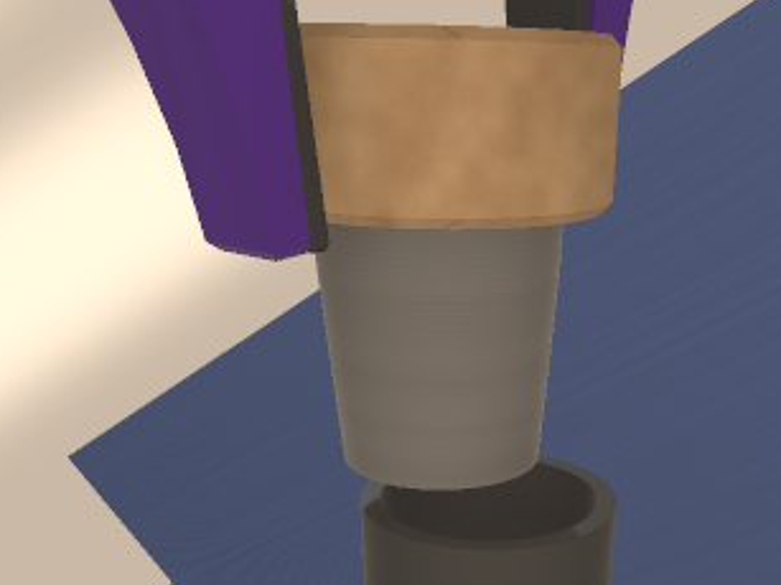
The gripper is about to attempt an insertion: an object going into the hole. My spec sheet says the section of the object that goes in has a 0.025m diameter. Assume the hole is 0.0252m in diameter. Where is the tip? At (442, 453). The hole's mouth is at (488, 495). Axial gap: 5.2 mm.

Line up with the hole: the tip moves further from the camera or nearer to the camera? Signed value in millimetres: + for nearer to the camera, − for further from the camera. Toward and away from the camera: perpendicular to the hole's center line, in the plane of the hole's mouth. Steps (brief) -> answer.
Tip at (442, 453), hole at (488, 495)
Gap along the axis ≈ 5.2 mm
Pushed straight in, it lands at (442, 495)
Its miss has a component of 0.9 px nearer to the camera
Scale that way ≈ 3.29 px/mm
Offset = 0.9 / 3.29 = 0.3 mm
Answer: -0.3

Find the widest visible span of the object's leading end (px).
192

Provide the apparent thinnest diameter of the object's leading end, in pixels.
67

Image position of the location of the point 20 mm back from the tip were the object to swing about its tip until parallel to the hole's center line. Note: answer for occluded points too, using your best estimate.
(439, 270)
